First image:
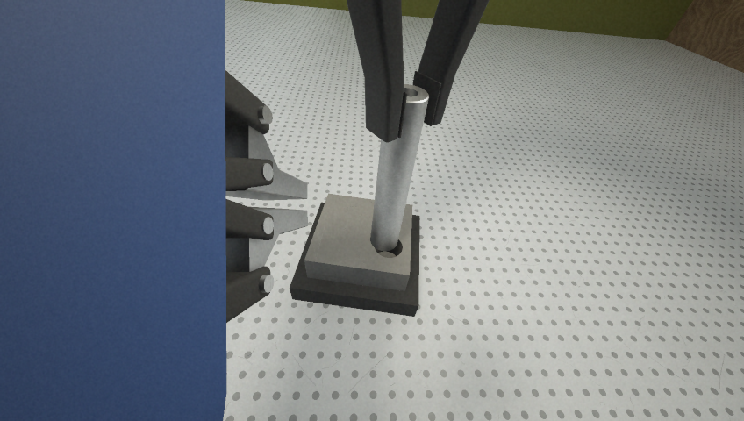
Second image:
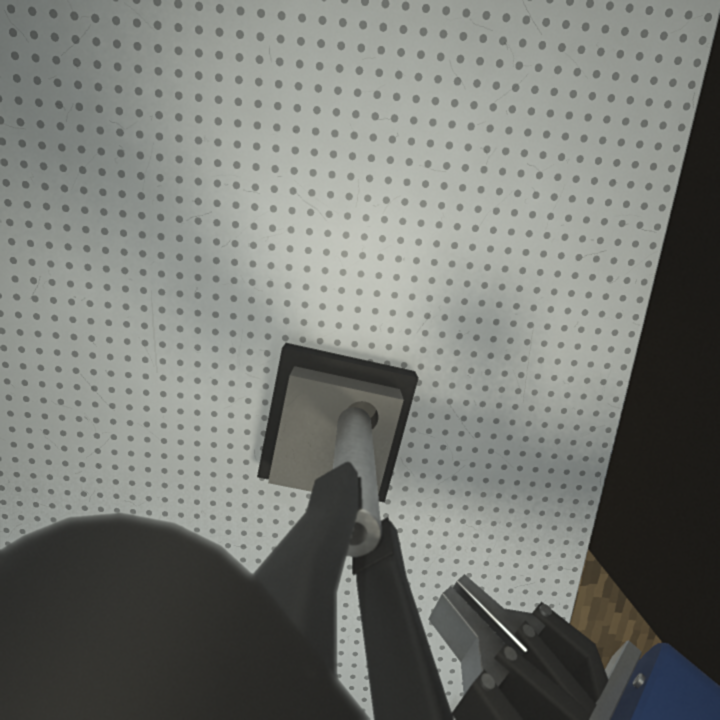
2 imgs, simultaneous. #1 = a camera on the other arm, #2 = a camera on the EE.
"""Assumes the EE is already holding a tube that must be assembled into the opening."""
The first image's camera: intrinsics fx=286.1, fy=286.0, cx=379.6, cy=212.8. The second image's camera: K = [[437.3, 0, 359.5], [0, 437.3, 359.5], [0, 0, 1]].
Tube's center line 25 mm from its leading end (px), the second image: (354, 442)
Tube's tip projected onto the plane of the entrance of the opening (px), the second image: (354, 421)
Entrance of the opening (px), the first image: (388, 246)
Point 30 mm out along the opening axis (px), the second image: (362, 440)
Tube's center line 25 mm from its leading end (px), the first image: (388, 213)
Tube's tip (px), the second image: (354, 423)
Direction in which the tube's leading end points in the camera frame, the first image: [-0.09, 0.70, 0.71]

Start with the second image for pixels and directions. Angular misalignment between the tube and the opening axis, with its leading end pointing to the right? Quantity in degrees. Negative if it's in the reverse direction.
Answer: +0.2
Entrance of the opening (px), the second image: (361, 417)
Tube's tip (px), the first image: (384, 240)
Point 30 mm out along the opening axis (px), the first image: (393, 214)

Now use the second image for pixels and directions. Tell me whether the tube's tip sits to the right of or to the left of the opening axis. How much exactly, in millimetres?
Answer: Left, 4.0 mm

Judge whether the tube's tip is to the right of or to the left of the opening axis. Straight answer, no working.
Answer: Left
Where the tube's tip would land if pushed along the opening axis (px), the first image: (383, 241)

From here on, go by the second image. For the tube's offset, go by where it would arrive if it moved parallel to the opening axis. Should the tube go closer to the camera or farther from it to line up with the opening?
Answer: Closer

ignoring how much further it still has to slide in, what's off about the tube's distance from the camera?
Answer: it's too far

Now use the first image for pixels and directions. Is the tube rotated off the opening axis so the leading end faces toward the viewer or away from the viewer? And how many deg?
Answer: Toward, 0.4°

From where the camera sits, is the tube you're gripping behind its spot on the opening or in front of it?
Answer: Behind

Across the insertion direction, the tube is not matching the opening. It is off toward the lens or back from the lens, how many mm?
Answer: Back from the lens, 3.1 mm.

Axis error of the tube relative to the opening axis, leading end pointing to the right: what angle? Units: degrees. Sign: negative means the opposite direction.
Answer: -0.4

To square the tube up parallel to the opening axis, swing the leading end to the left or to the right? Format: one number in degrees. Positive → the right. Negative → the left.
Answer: +0.4
